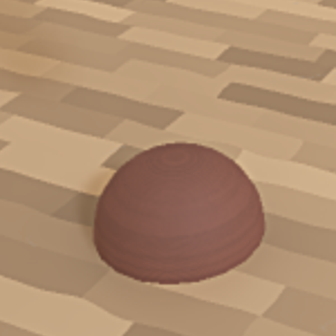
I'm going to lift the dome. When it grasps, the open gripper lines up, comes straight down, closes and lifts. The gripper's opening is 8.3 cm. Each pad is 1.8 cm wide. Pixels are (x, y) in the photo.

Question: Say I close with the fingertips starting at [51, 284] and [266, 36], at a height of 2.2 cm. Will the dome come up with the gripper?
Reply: No.
